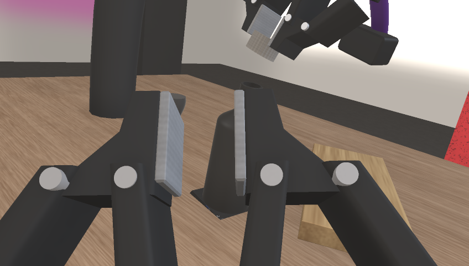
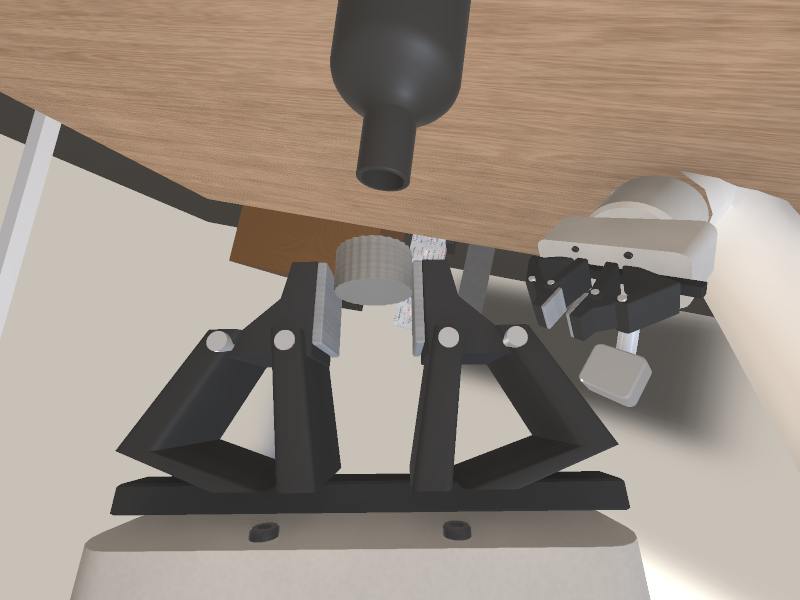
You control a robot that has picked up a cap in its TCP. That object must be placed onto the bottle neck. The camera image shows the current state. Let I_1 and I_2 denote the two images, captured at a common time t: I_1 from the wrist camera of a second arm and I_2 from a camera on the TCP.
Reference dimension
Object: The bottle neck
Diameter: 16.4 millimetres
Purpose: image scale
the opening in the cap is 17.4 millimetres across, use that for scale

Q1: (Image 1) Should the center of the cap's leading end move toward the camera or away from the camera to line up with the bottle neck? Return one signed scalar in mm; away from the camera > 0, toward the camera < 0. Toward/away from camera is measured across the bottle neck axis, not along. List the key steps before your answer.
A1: Image 1: leading end at (259, 53), bottle neck at (251, 84)
Image 2: leading end at (374, 254), bottle neck at (382, 180)
Let g be the gap along the axis, d the offset away from image 1's camera, and s the offset to the right in image 1
s ≈ 0.4 mm
In image 1 it looks 22.0 mm out along the axis: 0.97 g + 0.24 d = 22.0
In image 2 it looks 0.4 mm across the axis (right is positive): -0.82 d + 0.57 s = 0.4
Solving: g = 22.7 mm, d = -0.2 mm
Final answer: 0.2
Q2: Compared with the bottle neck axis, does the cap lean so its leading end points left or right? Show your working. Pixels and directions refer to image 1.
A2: Leading end at (259, 53)
10 mm back along its center line: (267, 40)
If it were straight, that would be at (262, 39)
The difference has a component of 4.3 px right
At about 1.46 px/mm, that's 4.3 / 1.46 = 2.9 mm
Its tail end leans asin(2.9 / 10) = 17° that way, so its leading end points left
Final answer: left
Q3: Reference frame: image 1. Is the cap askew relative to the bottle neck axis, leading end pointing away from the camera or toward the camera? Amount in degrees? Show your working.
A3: If it were straight, the cap would be seen about 81° from end-on
It's seen about 86° from end-on
Its tail end leans 86 - 81 = 5° away from the camera, so its leading end points toward the camera
Final answer: toward, 5°
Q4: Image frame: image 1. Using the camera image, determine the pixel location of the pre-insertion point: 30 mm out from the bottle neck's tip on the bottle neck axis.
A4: (261, 43)
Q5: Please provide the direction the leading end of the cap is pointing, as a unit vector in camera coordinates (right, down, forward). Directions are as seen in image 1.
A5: [-0.49, 0.82, 0.29]
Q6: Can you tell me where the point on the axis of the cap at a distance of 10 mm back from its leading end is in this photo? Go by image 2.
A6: (373, 285)
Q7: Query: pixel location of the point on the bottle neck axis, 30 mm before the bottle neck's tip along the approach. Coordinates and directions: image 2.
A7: (369, 278)
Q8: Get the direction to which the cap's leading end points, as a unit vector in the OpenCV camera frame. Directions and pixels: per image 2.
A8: [-0.01, -0.95, 0.33]
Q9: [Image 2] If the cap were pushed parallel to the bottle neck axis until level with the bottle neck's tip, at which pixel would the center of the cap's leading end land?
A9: (384, 180)
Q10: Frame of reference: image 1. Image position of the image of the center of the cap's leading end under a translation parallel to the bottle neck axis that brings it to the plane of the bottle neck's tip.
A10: (252, 85)
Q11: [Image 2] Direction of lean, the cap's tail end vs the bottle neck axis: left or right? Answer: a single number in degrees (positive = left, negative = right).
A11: -6
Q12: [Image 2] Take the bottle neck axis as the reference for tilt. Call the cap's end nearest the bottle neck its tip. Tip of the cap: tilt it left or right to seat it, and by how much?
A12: Right by 6°
